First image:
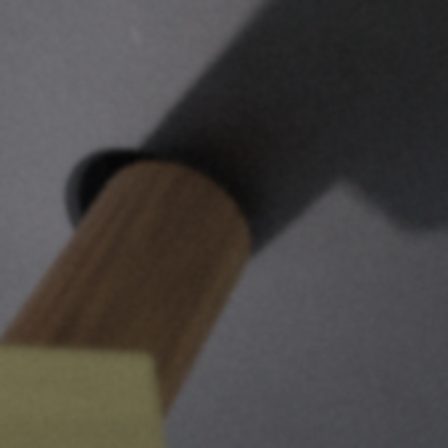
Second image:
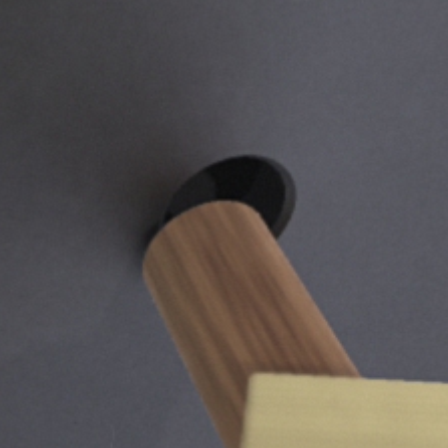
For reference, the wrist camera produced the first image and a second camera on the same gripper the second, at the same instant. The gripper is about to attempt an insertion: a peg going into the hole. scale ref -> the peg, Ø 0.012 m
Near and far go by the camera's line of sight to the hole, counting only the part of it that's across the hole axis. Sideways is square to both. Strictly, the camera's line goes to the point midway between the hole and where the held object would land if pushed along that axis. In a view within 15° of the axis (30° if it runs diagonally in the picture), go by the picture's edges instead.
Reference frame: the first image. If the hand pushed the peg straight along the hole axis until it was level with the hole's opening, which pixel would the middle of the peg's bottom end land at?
x=183, y=215
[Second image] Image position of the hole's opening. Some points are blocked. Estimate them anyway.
x=228, y=215
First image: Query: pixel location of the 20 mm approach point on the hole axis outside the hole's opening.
x=31, y=393
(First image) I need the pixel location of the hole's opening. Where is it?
x=143, y=220
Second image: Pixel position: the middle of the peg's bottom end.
x=205, y=253
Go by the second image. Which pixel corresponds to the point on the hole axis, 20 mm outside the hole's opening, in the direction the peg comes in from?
x=322, y=368
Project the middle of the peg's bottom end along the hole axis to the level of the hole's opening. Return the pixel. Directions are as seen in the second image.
x=198, y=241
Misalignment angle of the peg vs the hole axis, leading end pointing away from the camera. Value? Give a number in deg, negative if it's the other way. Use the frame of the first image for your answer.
1
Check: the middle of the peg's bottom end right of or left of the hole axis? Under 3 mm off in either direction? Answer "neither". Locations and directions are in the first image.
neither
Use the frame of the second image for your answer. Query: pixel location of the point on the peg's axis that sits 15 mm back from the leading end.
x=270, y=370
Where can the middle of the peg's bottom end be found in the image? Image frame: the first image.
x=174, y=228
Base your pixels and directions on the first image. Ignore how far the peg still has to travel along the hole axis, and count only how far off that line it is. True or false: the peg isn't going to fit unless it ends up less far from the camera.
False
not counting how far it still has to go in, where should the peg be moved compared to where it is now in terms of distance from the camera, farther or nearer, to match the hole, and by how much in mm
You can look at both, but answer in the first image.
farther, 3 mm
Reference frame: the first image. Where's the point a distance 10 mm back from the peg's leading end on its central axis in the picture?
x=124, y=310
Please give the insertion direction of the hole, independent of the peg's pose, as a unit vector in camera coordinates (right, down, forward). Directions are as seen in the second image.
[-0.45, -0.51, 0.73]
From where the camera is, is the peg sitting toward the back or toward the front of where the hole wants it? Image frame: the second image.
back
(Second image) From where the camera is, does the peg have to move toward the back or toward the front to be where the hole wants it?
front
